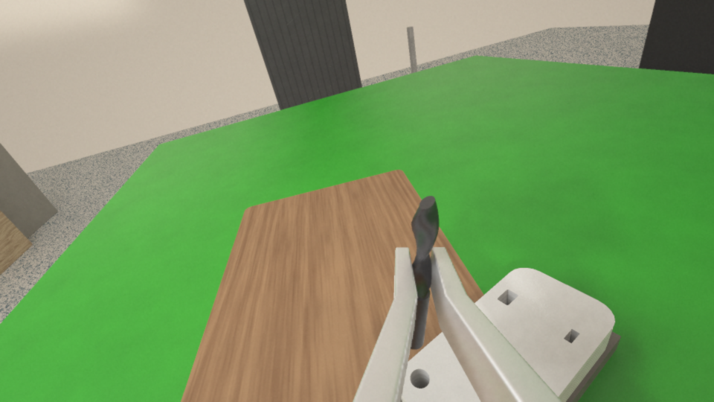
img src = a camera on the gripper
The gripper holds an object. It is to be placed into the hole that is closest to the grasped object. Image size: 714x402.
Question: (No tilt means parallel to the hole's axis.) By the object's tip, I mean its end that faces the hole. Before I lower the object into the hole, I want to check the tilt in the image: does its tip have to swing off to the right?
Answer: Yes
